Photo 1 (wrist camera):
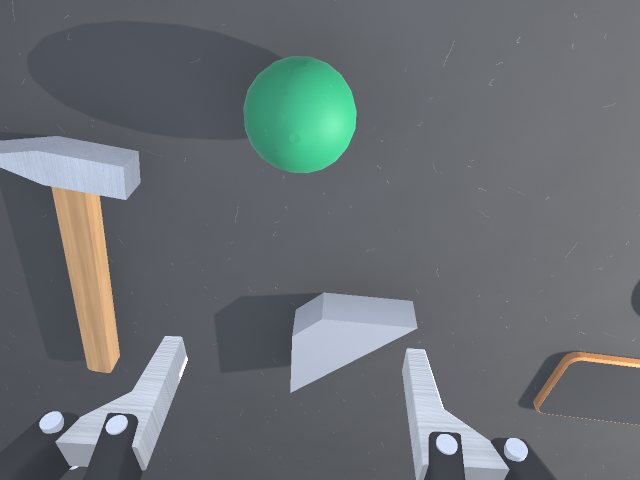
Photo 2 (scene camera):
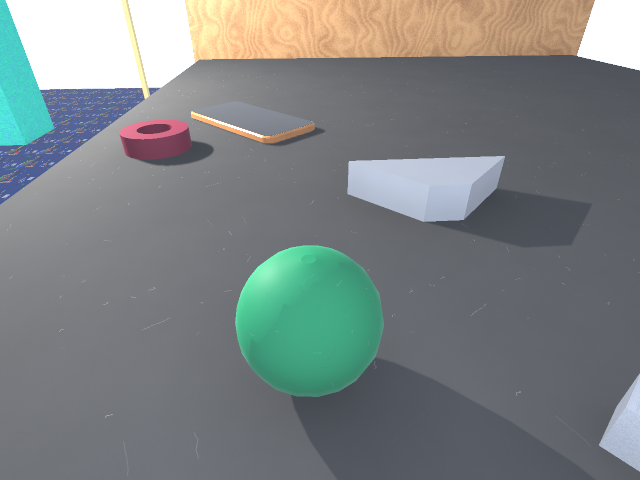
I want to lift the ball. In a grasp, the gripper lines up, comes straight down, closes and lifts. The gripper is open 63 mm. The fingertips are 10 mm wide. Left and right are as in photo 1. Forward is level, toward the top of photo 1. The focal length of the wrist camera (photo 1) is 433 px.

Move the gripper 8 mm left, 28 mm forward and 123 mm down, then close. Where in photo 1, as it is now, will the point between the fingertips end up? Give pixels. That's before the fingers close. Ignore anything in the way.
(301, 114)

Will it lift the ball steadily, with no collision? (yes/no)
yes

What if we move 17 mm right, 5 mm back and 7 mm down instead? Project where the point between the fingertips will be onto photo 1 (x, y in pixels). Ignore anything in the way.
(353, 350)

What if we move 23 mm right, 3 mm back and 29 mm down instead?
(370, 296)
